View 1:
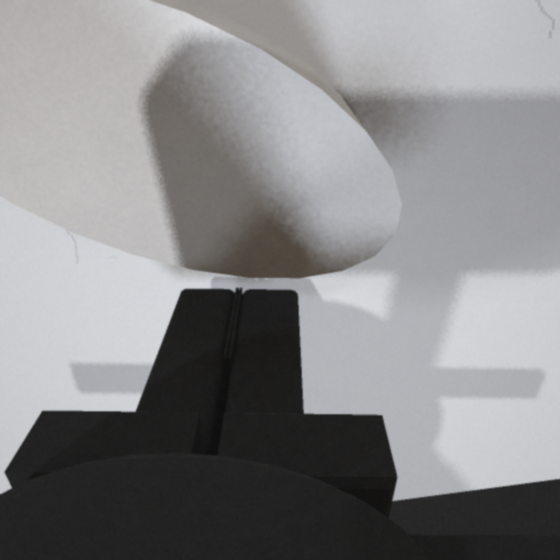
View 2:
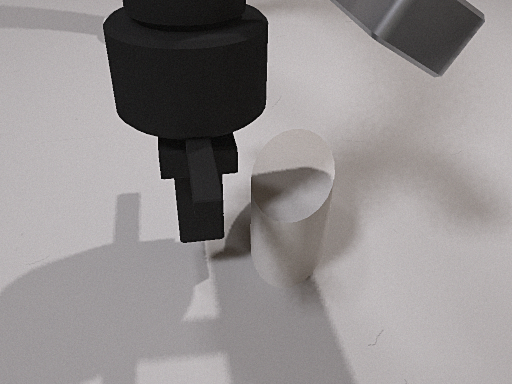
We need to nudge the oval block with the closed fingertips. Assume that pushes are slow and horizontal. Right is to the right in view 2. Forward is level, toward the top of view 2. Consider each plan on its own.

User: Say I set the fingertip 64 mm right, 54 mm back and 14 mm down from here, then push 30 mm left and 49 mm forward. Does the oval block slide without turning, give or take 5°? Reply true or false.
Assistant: false

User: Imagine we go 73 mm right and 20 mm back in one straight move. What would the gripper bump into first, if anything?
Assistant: The oval block

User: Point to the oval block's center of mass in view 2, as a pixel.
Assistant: [291, 201]

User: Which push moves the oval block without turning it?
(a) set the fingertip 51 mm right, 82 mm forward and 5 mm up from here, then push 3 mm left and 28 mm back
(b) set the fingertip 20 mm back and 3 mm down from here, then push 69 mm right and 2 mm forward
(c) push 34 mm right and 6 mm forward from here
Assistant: (a)

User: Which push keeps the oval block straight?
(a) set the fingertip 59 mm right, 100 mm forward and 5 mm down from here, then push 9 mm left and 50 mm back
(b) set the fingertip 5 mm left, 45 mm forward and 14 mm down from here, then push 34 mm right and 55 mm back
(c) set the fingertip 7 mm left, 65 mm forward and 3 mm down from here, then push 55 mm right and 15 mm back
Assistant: (a)

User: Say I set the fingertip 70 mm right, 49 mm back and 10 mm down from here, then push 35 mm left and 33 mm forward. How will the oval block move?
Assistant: It slides, and turns clockwise by about 25° (seen from above).
